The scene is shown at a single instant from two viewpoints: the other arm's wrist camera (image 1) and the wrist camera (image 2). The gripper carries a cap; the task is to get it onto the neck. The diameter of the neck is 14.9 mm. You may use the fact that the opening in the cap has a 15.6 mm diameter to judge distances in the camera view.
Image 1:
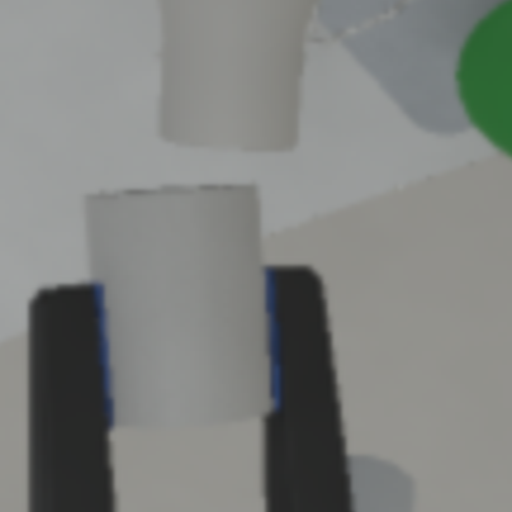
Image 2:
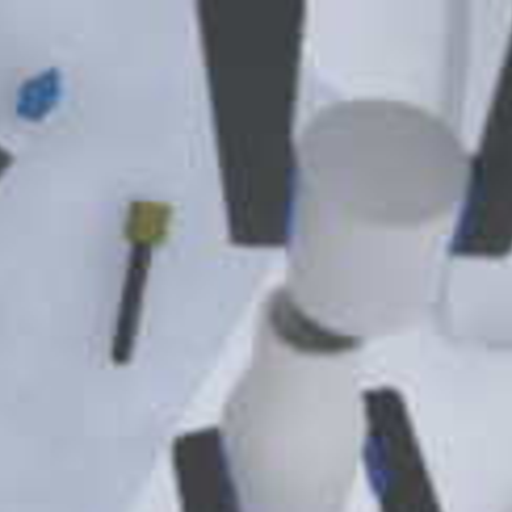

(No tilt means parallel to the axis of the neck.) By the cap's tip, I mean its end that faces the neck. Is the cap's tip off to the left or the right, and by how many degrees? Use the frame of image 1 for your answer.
The left, 7°
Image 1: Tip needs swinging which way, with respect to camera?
Toward the camera.
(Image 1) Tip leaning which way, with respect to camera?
Away from the camera.
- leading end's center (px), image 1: [170, 188]
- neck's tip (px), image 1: [227, 141]
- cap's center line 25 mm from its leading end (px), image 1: [185, 410]
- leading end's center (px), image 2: [360, 275]
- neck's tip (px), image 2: [315, 318]
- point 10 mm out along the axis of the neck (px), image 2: [325, 267]
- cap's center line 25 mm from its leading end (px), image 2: [383, 161]
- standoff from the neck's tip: 5.7 mm
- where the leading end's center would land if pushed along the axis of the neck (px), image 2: [353, 303]
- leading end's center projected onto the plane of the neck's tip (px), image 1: [172, 137]
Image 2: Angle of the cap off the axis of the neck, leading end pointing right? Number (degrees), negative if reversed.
1
